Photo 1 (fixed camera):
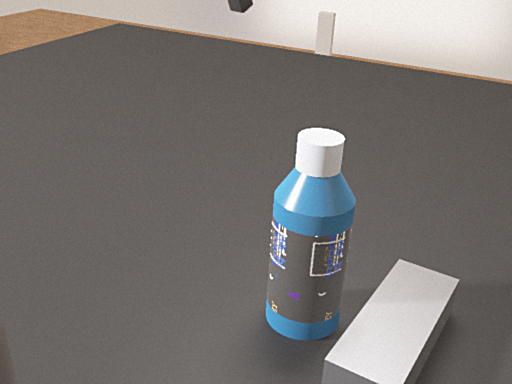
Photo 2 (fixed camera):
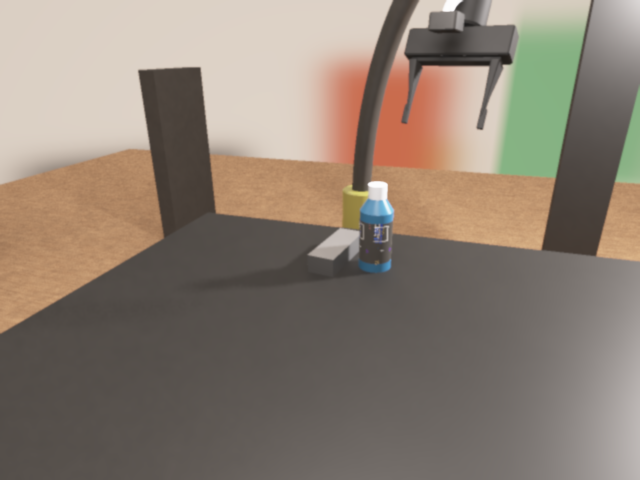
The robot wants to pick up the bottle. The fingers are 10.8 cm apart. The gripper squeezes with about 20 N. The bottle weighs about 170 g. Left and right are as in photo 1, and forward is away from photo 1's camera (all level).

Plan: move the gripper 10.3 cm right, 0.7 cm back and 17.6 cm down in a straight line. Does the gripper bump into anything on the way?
No.
